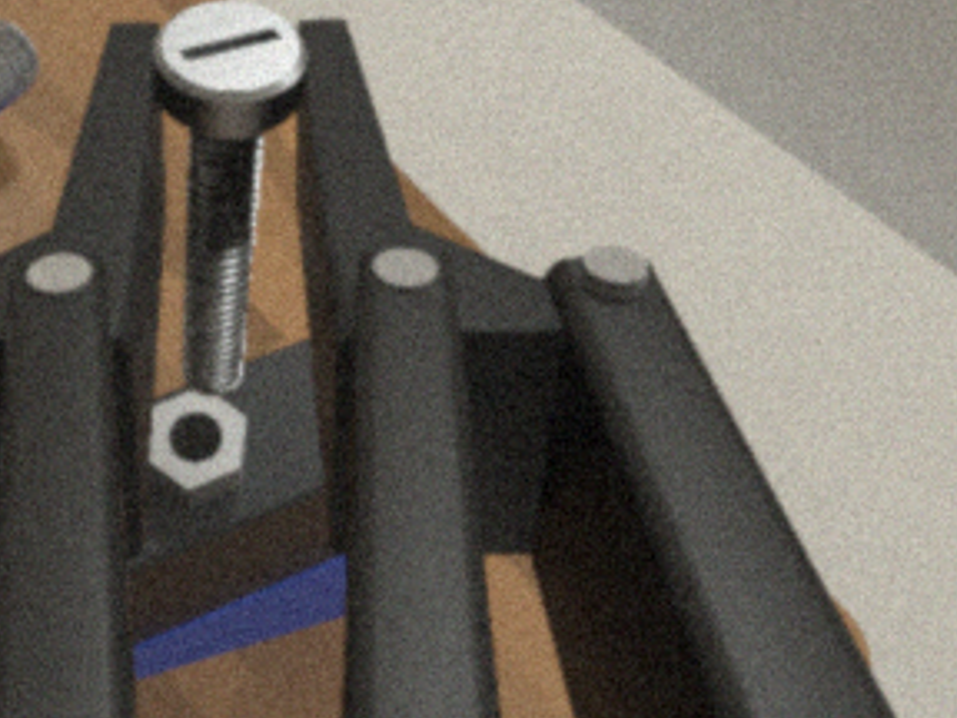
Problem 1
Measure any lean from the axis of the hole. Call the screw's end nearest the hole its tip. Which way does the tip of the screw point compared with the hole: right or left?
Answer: Left

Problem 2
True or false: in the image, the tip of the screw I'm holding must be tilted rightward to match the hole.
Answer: True

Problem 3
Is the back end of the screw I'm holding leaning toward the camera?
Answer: No.

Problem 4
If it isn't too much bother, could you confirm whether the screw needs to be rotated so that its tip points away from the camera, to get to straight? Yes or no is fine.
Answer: Yes

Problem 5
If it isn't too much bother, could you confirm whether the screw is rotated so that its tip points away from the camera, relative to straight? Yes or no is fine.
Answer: No

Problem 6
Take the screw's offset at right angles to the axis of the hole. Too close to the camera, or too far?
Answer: Too close.

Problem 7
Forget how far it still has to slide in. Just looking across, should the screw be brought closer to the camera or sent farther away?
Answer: farther away

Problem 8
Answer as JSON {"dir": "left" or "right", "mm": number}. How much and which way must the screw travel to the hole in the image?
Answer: {"dir": "left", "mm": 2.8}

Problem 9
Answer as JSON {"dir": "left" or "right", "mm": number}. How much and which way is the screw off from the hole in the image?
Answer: {"dir": "right", "mm": 2.8}
